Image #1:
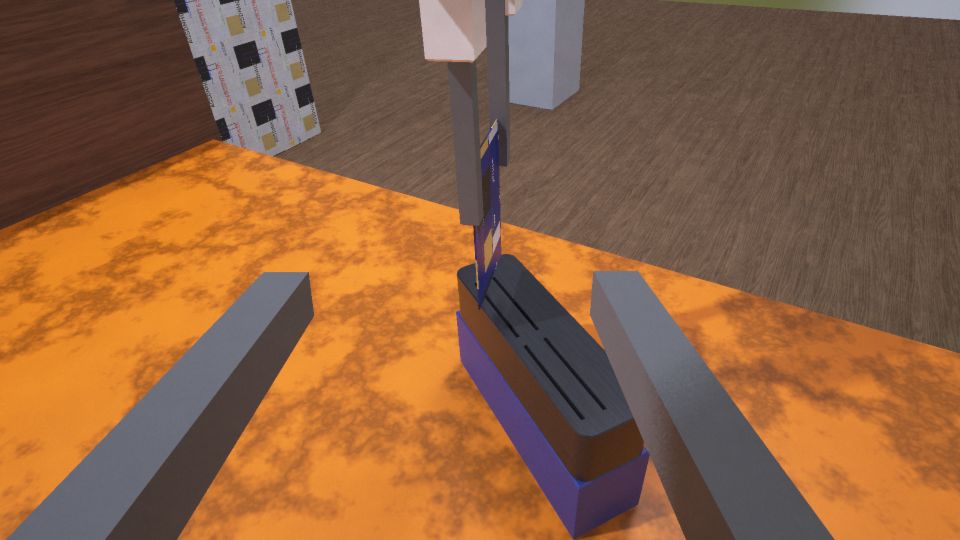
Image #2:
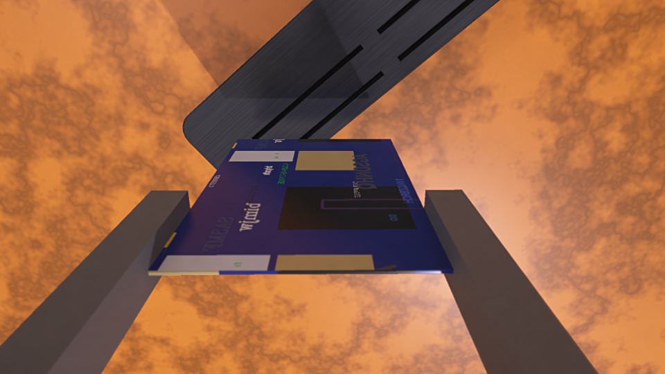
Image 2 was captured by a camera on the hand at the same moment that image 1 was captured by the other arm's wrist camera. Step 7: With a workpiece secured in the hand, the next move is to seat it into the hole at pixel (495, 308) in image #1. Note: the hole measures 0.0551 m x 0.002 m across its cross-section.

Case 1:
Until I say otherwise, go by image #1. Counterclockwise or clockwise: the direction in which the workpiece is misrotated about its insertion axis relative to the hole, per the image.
clockwise
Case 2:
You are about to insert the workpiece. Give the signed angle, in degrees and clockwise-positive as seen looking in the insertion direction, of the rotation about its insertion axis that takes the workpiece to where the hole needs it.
-40.0°
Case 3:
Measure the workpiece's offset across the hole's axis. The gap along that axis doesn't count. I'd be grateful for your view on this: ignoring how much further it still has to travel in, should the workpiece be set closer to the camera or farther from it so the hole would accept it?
closer
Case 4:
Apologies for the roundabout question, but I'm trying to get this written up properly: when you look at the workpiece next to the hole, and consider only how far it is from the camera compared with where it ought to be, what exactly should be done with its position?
Move it closer to the camera
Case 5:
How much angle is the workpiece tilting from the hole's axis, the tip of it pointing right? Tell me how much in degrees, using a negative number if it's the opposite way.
0.0
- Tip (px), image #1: (490, 280)
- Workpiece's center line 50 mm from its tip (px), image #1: (487, 204)
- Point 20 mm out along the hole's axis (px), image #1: (494, 281)
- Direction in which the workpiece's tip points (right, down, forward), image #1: [0.04, 0.80, 0.59]
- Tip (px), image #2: (314, 140)
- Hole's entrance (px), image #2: (326, 119)
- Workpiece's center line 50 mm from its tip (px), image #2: (309, 194)
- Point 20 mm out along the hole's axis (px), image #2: (326, 132)
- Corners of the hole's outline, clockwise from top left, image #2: (273, 160), (380, 71), (383, 75), (276, 164)
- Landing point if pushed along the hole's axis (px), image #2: (315, 127)
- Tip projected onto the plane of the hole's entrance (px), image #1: (491, 303)
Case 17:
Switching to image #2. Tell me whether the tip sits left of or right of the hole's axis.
Left
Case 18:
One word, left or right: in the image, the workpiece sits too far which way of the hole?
left
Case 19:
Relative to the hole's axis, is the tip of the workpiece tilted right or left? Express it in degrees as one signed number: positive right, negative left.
0.0
